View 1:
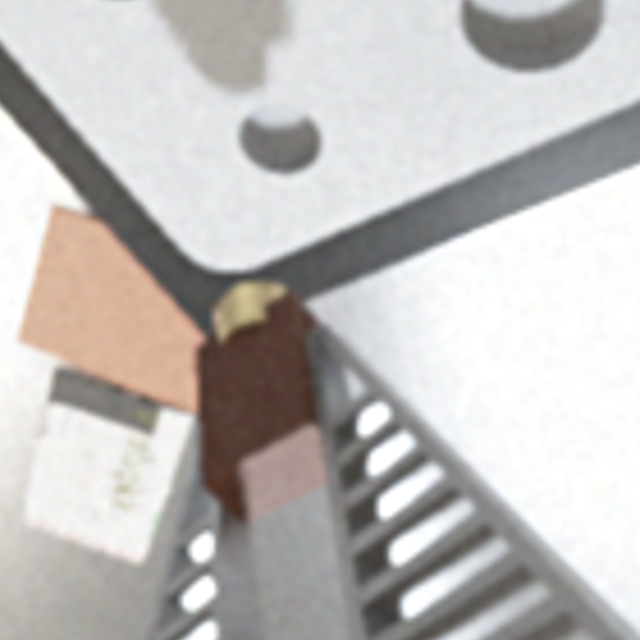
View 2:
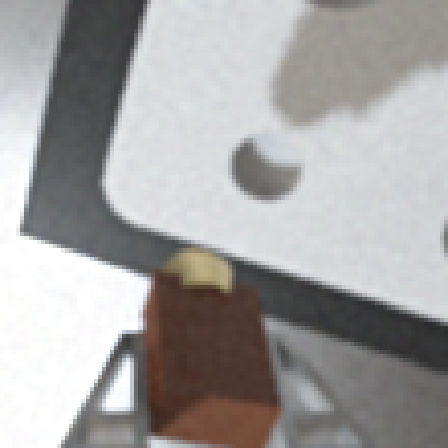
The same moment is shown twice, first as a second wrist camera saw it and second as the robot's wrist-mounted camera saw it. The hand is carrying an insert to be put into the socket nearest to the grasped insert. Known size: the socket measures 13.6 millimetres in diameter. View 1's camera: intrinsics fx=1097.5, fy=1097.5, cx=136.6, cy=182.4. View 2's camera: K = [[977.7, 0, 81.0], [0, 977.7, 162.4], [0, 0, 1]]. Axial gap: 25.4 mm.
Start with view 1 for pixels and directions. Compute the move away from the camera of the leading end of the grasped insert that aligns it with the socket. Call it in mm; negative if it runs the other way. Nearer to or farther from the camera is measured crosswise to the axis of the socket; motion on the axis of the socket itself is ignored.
-13
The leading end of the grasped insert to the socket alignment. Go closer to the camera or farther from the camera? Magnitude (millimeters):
Closer, 13 mm
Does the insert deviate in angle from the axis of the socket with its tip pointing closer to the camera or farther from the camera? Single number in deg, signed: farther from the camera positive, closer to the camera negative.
+6
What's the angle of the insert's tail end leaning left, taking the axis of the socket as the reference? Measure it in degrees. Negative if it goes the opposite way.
-14
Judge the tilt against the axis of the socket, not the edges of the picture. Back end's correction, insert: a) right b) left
b
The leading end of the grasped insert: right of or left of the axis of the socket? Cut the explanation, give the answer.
Right
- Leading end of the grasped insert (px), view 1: [257, 313]
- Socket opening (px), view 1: [279, 140]
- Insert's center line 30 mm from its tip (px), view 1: [277, 469]
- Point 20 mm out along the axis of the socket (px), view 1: [256, 216]
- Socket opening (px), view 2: [266, 167]
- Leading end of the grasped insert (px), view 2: [194, 278]
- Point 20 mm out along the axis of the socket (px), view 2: [259, 215]
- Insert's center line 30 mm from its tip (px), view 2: [212, 416]
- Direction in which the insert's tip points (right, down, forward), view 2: [0.01, -0.55, 0.84]
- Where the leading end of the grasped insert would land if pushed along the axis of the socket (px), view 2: [210, 211]
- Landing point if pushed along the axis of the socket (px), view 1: [286, 210]
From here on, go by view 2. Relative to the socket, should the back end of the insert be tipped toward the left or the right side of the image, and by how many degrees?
Toward the left side, 13 degrees
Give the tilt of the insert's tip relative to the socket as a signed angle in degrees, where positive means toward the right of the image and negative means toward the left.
-13°
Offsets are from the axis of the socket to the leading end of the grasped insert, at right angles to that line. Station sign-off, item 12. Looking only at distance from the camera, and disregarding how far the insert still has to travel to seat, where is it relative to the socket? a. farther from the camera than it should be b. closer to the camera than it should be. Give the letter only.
a
